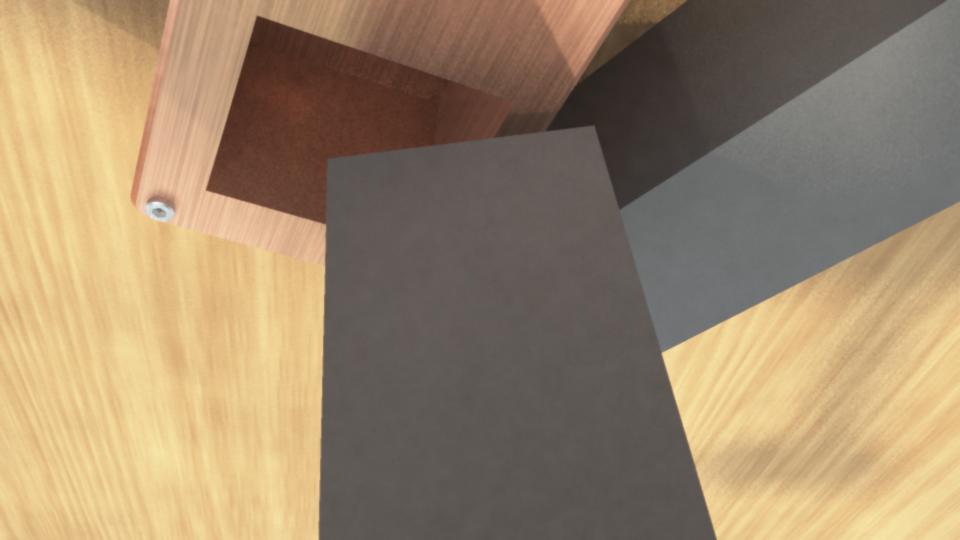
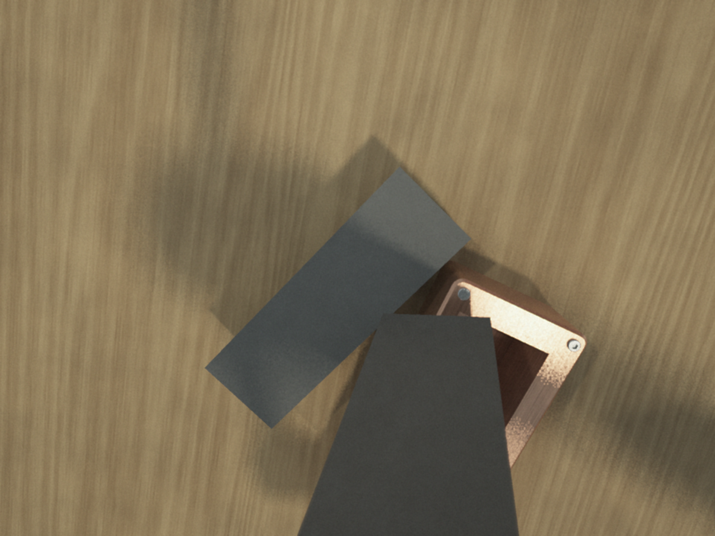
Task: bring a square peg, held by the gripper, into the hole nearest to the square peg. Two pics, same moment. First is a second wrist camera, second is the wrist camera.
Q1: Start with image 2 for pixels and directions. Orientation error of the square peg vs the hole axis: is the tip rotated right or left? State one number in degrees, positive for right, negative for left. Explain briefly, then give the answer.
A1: Tip at (435, 362)
50 mm back along its center line: (426, 447)
If it were straight, that would be at (450, 430)
The difference has a component of 28.6 px left
At about 3.48 px/mm, that's 28.6 / 3.48 = 8.2 mm
Its rear end leans asin(8.2 / 50) = 9° that way, so its tip points right
So: 9
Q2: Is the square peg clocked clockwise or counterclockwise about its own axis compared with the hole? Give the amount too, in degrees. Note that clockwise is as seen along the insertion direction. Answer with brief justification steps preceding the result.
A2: Across its tip, its midline runs from (384, 359) to (488, 365)
Matched to the hole, that would run from (389, 339) to (482, 385)
So it's rolled about 27° counterclockwise
So: counterclockwise, 27°
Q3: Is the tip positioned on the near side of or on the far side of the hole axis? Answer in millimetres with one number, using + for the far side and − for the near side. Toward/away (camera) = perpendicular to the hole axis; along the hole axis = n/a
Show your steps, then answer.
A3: Image 2: tip at (435, 362), hole at (481, 374)
Image 1: tip at (472, 240), hole at (351, 148)
Let g be the gap along the axis, d the offset away from image 2's camera, and s the offset to the right in image 2
s ≈ -15.5 mm
In image 2 it looks -10.1 mm out along the axis: 0.43 g + 0.9 d + 0.08 s = -10.1
In image 1 it looks 11.2 mm out along the axis: 0.72 g - 0.58 d + 0.39 s = 11.2
Solving: g = 11.6 mm, d = -15.4 mm
So: -15.4
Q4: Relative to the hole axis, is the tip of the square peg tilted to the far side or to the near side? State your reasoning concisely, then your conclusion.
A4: Tip at (435, 362)
50 mm back along its center line: (426, 447)
If it were straight, that would be at (450, 430)
The difference has a component of 12.0 px to the far side
At about 3.21 px/mm, that's 12.0 / 3.21 = 3.7 mm
Its rear end leans asin(3.7 / 50) = 4° that way, so its tip points to the near side
So: near side
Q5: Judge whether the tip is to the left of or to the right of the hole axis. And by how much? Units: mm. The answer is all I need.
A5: left, 15.5 mm
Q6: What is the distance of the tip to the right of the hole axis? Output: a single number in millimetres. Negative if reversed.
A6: -15.5
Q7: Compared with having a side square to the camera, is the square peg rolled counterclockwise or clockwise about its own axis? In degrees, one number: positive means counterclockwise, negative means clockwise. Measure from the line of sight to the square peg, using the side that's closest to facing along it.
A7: 6
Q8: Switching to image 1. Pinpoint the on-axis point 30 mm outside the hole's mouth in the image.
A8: (328, 296)
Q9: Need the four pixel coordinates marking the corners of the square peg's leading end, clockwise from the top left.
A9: (327, 158), (594, 125), (594, 308), (370, 336)
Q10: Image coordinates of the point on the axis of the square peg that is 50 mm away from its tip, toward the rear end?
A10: (507, 506)
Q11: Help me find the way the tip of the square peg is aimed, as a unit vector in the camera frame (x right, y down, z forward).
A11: [-0.09, -0.69, 0.71]
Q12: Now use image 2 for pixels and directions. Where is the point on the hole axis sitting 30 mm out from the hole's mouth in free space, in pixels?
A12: (496, 409)
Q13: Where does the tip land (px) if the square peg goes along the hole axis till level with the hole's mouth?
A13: (433, 351)
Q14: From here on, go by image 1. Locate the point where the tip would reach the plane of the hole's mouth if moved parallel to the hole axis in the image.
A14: (475, 188)
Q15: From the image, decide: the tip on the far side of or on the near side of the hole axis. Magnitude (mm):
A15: far side, 6.1 mm
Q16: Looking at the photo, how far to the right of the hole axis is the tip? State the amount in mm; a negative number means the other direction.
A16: 21.0
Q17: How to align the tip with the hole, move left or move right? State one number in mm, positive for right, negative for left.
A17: -21.0
